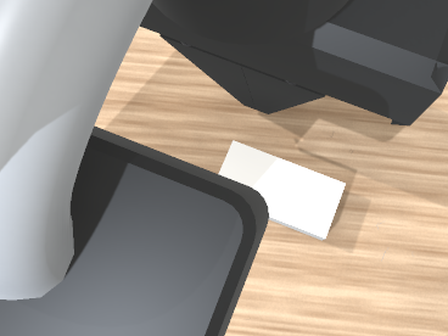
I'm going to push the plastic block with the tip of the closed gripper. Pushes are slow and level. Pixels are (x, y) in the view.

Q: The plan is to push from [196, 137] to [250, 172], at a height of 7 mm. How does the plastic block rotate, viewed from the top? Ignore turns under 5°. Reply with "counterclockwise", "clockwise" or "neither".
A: neither
